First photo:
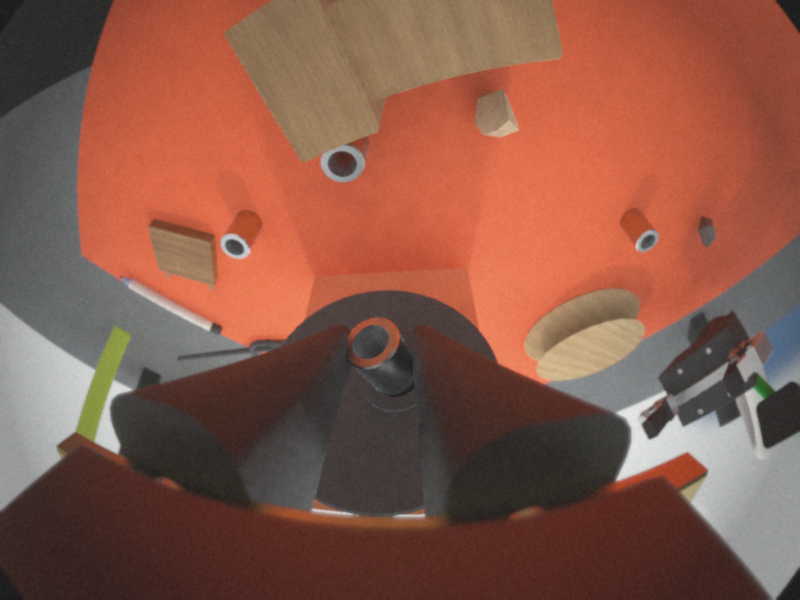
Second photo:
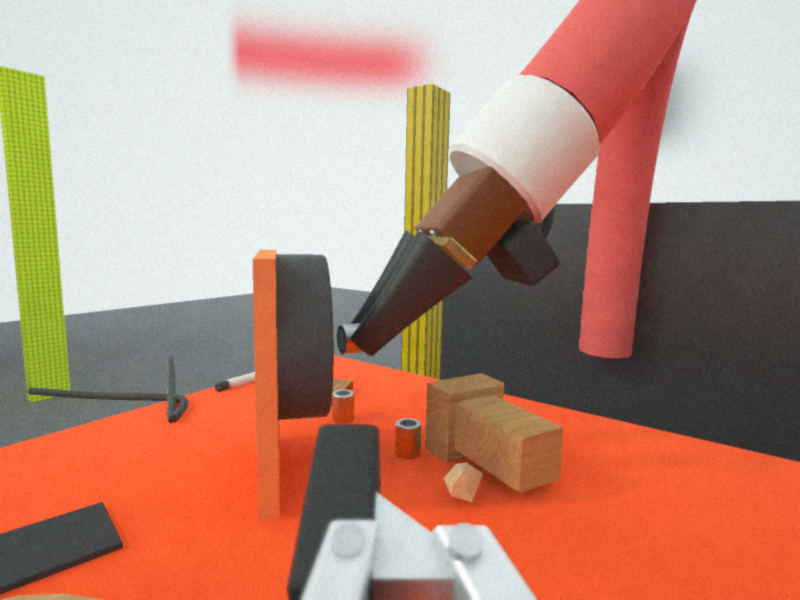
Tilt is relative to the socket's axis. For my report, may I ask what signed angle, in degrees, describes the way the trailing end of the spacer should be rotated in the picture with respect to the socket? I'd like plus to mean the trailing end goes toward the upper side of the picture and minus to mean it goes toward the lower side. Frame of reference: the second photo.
-3°

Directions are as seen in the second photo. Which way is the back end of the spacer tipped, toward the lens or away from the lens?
Away from the lens

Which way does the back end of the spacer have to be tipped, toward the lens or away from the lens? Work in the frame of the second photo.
Toward the lens

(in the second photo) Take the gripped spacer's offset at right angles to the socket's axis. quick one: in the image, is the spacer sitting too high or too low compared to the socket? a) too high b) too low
a
